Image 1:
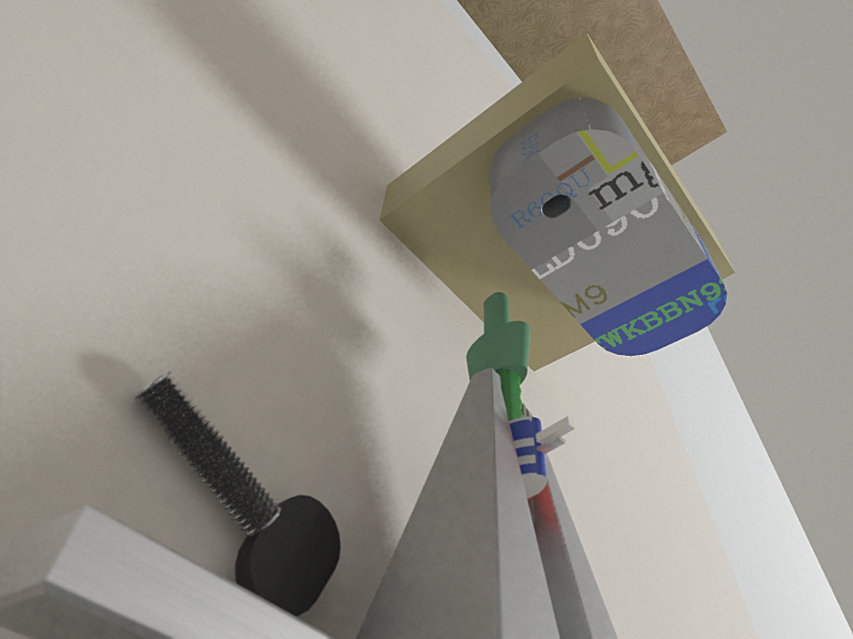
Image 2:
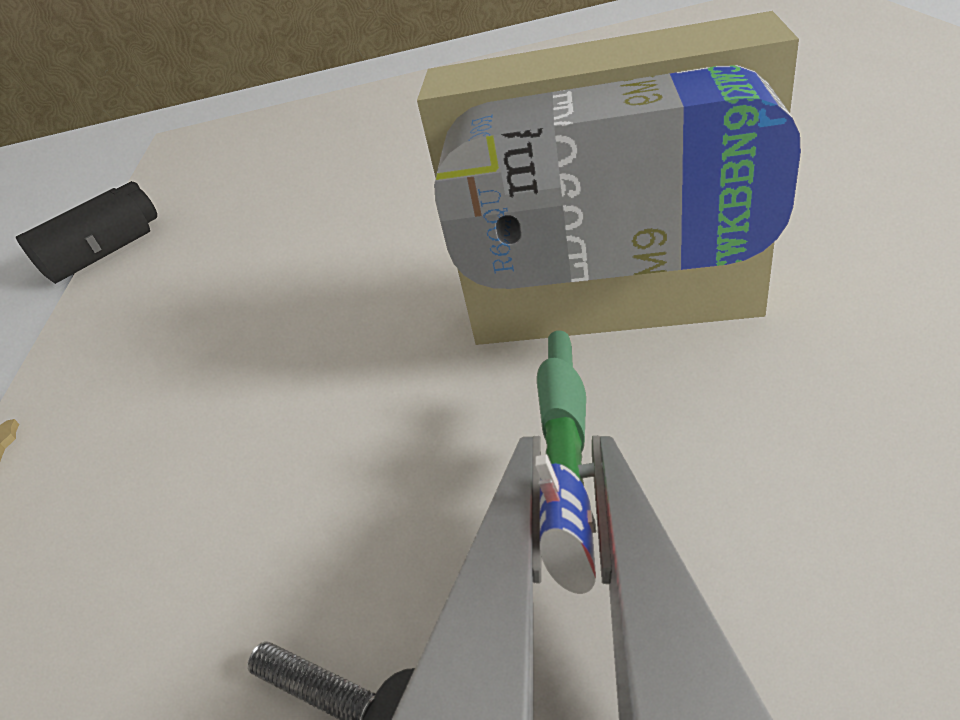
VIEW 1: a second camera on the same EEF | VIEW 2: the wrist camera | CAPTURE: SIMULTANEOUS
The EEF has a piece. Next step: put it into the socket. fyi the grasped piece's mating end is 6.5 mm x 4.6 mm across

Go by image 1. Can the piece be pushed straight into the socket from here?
Not yet. Twist the piece 8 degrees clockwise, as seen from its rear end. Shift the piece 1.62 cm right and 1.82 cm closer to the camera. Then push it straight in.
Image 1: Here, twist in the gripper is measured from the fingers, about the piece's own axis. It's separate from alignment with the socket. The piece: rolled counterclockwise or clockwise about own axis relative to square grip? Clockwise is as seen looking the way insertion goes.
Counterclockwise
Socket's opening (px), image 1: (556, 206)
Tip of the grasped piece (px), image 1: (495, 301)
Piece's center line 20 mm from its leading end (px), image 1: (498, 360)
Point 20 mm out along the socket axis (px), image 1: (566, 258)
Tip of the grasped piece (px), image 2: (559, 341)
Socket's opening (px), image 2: (508, 230)
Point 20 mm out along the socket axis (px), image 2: (505, 287)
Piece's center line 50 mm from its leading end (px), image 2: (567, 543)
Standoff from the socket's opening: 0.94 cm
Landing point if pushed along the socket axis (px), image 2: (558, 314)
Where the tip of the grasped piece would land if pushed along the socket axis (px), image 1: (495, 277)
